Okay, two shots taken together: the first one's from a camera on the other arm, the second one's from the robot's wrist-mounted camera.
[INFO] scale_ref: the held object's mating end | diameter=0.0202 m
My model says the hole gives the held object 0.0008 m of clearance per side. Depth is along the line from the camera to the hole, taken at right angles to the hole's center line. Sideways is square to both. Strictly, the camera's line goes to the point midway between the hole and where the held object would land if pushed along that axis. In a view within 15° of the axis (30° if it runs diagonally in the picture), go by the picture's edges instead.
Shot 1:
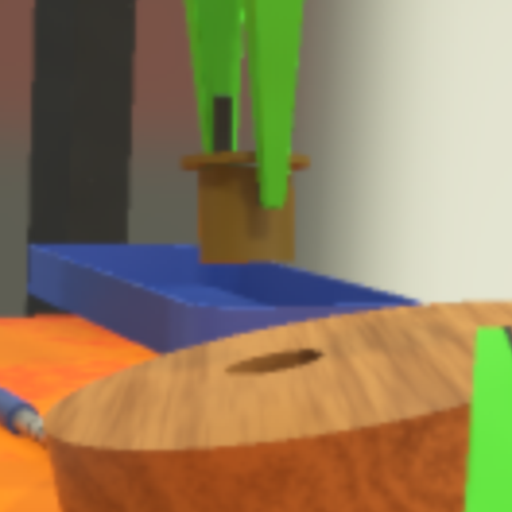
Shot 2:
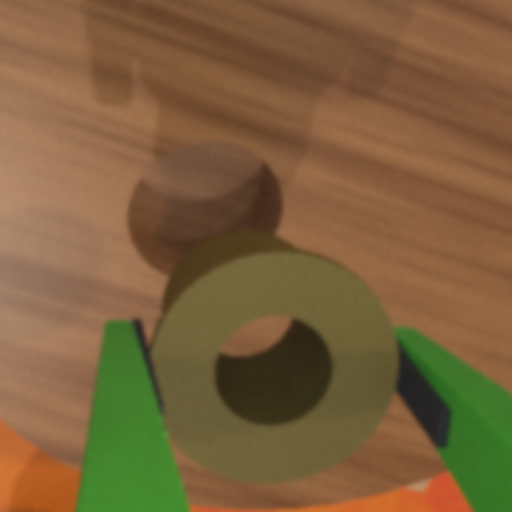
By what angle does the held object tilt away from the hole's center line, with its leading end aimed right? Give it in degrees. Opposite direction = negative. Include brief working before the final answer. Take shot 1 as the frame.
Leading end at (247, 262)
20 mm back along its center line: (245, 167)
If it were straight, that would be at (230, 168)
The difference has a component of 15.0 px right
At about 4.78 px/mm, that's 15.0 / 4.78 = 3.1 mm
Its rear end leans asin(3.1 / 20) = 9° that way, so its leading end points left
Final answer: -9
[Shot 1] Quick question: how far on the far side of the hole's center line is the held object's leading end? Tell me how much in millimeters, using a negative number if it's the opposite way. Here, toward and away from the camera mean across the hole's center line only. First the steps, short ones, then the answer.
Shot 1: leading end at (247, 262), hole at (274, 362)
Shot 2: leading end at (242, 307), hole at (205, 213)
Let g be the gap along the axis, d the offset away from shot 1's camera, and s the offset to the right in shot 1
s ≈ -2.0 mm
In shot 1 it looks 21.8 mm out along the axis: 0.98 g + 0.18 d = 21.8
In shot 2 it looks -0.2 mm across the axis (right is positive): -0.71 d + 0.7 s = -0.2
Solving: g = 22.6 mm, d = -1.7 mm
Final answer: -1.7
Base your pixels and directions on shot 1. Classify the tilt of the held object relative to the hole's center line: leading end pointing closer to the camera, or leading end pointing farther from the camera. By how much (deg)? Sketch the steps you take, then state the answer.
If it were straight, the held object would be seen about 84° from end-on
It's seen about 91° from end-on
Its rear end leans 91 - 84 = 7° farther from the camera, so its leading end points closer to the camera
Final answer: 7 degrees closer
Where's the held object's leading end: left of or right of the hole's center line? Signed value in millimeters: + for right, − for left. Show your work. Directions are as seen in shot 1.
Leading end at (247, 262), hole at (274, 362)
Gap along the axis ≈ 22.5 mm
Pushed straight in, it lands at (265, 365)
Its miss has a component of 9.2 px left
Scale that way ≈ 4.68 px/mm
Offset = 9.2 / 4.68 = 2.0 mm
Final answer: -2.0
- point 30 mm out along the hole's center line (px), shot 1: (250, 224)
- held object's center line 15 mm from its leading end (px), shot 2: (262, 349)
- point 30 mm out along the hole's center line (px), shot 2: (249, 321)
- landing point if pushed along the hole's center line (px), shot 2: (209, 229)
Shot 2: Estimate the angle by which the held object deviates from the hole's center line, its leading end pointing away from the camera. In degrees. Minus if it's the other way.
11
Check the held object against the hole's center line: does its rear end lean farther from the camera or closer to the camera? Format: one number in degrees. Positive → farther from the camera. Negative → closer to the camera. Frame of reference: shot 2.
-11
